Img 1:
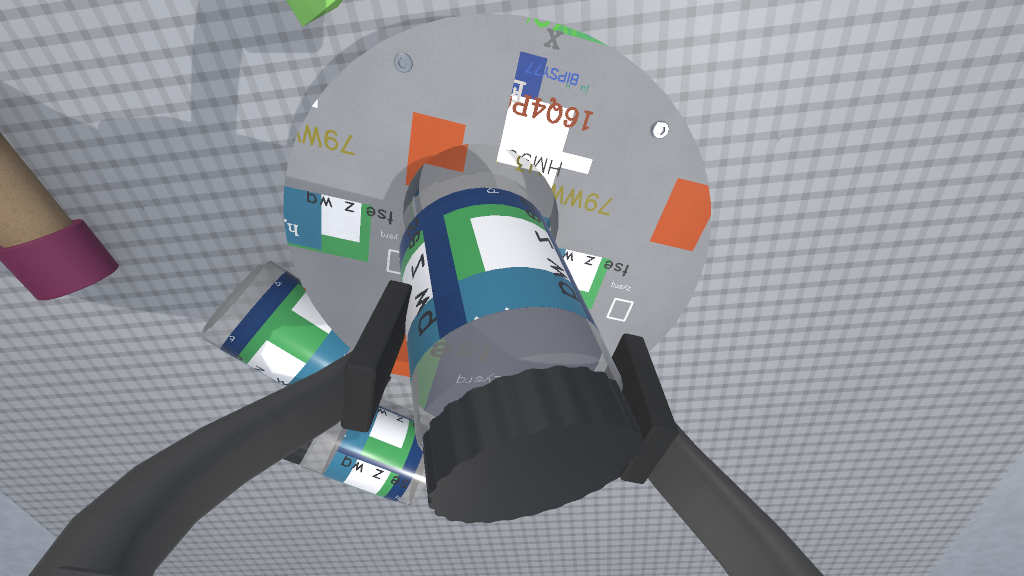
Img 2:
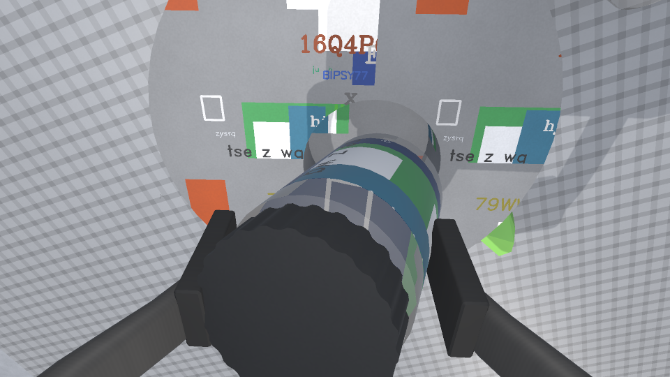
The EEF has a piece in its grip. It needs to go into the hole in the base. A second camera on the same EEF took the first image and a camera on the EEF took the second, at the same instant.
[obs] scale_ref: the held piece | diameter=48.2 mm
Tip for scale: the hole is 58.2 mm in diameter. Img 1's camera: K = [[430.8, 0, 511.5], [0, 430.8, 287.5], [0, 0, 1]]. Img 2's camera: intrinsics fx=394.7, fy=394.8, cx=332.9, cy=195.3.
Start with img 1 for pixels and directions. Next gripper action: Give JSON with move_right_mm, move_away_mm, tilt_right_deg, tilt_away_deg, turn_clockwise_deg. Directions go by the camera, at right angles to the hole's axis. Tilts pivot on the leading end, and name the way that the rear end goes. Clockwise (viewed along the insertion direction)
{"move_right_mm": 2.7, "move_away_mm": 3.0, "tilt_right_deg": -18, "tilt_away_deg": -10, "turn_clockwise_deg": 0}
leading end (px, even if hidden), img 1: (470,232)
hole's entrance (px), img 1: (480,223)
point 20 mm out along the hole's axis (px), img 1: (475,246)
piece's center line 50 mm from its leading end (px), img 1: (503,350)
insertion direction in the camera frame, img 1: [0.02, -0.53, 0.85]
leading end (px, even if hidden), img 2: (379,192)
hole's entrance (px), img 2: (371,166)
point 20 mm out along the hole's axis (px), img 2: (374,190)
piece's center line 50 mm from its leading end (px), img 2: (340,251)
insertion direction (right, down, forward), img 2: [0.02, -0.53, 0.85]
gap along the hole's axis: 16.4 mm
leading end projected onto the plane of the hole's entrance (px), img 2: (376,172)
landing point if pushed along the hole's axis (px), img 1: (475,214)
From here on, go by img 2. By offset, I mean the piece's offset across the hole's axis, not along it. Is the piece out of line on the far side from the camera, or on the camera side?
On the far side from the camera, 3.4 mm.
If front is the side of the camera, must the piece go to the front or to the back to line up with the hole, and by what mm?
To the front, 3.4 mm.
